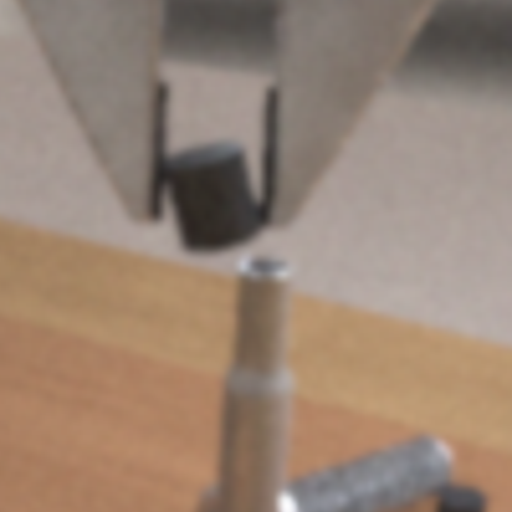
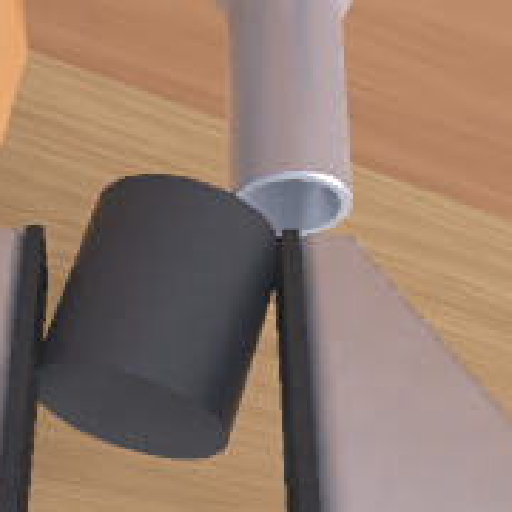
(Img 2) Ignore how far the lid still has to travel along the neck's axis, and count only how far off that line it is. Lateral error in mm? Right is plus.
-8.0 mm
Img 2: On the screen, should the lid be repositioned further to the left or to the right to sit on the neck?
It should be repositioned further to the right.
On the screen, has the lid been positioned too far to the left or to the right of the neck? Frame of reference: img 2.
It has been positioned too far to the left.
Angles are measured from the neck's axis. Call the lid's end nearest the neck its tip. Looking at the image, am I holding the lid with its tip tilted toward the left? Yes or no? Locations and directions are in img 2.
No
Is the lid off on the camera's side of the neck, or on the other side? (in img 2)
the camera's side
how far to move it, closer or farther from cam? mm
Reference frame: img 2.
farther, 3.4 mm
